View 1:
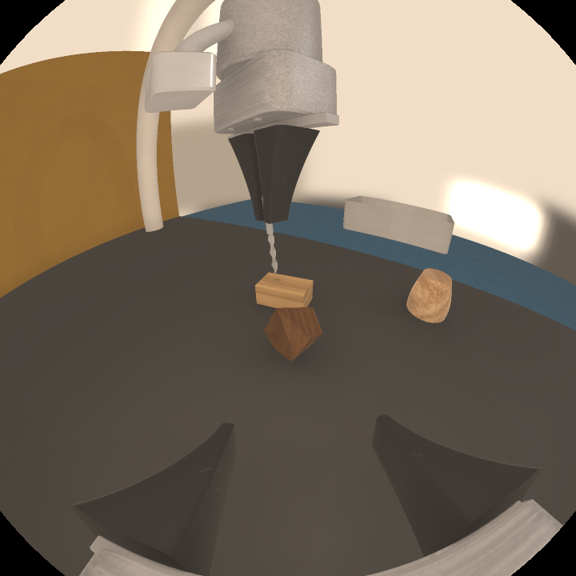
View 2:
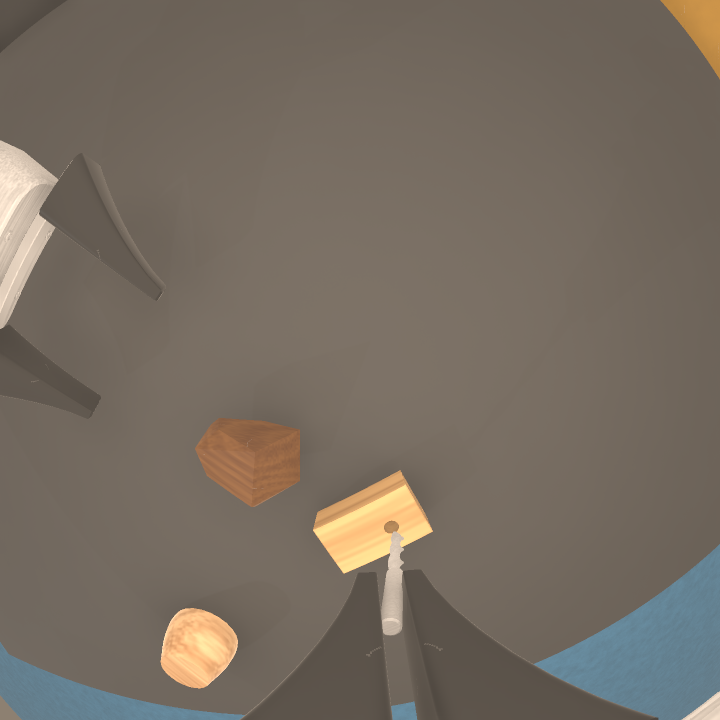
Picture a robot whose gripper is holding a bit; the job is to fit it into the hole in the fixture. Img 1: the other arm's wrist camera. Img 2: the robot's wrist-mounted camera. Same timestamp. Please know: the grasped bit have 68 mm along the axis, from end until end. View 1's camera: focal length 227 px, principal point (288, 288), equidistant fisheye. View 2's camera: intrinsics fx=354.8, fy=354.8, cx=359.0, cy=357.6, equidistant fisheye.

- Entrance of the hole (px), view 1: (277, 280)
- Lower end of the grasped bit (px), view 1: (275, 271)
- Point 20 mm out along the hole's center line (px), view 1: (276, 258)
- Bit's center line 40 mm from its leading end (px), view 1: (269, 230)
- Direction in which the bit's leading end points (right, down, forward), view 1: [0.07, 0.72, 0.69]
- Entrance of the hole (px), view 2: (391, 527)
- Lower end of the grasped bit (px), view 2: (397, 536)
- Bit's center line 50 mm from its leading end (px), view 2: (393, 592)
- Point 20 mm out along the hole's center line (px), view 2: (396, 552)
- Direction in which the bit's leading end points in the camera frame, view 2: [0.12, 0.18, 0.98]
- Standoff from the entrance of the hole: 7.8 mm
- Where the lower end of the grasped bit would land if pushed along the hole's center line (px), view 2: (395, 527)
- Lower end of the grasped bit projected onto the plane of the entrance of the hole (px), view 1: (275, 279)
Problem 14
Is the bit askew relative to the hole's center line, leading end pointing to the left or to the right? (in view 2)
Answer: Right
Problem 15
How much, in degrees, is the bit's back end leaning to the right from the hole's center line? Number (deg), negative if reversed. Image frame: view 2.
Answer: -5
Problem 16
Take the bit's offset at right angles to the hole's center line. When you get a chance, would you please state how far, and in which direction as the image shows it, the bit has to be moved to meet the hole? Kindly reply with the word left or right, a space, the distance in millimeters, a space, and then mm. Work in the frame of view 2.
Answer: left 1.7 mm
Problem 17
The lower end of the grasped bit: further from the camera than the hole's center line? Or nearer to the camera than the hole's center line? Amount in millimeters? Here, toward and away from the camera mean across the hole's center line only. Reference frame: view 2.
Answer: Further, 0.4 mm
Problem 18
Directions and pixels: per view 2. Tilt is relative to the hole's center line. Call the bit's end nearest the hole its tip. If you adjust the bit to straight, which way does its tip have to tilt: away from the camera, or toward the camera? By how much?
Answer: Toward the camera, 13 degrees
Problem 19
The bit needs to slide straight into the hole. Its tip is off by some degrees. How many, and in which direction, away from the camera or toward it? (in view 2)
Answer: 13 degrees, away from the camera.
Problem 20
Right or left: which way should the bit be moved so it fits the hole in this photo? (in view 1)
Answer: right
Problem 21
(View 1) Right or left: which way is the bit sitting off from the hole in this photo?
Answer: left
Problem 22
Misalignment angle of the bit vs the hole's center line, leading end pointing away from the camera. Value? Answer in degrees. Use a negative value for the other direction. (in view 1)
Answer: +13
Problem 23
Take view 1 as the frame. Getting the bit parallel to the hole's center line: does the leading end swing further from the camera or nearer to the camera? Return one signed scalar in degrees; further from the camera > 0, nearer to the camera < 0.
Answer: -13
